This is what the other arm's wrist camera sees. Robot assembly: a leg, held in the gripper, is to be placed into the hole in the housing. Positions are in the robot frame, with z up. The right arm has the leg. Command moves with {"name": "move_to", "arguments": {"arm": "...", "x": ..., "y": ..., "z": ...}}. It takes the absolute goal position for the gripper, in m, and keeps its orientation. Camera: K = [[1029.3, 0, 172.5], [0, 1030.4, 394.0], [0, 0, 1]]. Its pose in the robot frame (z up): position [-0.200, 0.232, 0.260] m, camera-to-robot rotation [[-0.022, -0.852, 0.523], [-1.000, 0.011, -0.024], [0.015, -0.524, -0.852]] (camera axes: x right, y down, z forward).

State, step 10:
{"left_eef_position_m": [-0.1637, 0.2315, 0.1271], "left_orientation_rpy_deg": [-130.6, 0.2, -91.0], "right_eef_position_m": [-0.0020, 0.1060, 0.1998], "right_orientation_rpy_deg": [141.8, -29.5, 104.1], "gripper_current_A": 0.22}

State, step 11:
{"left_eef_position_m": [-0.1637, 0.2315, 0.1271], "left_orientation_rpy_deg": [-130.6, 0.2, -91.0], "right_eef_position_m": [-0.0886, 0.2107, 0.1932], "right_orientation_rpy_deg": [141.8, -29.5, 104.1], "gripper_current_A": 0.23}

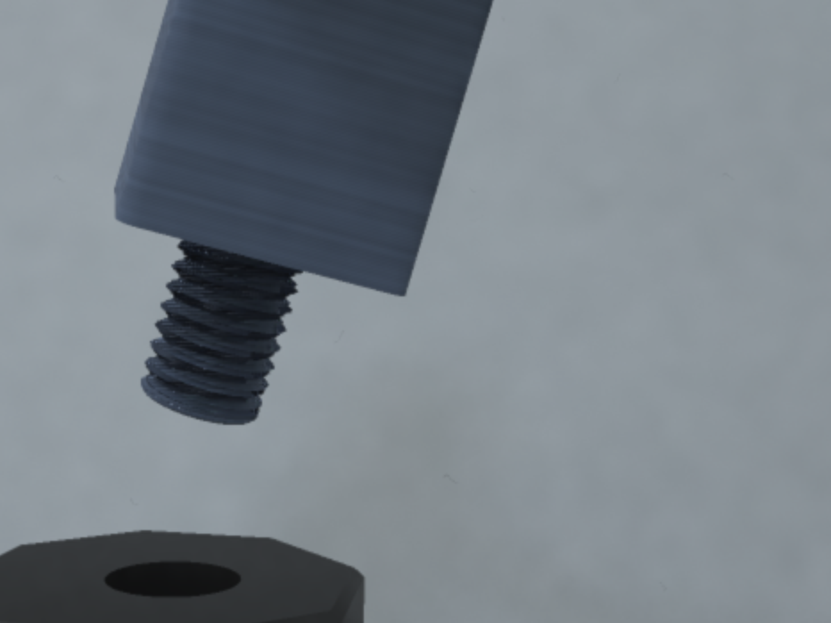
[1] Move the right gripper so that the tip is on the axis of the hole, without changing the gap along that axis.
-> {"name": "move_to", "arguments": {"arm": "right", "x": -0.0898, "y": 0.2142, "z": 0.1948}}

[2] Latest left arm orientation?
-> [-130.6, 0.2, -91.0]
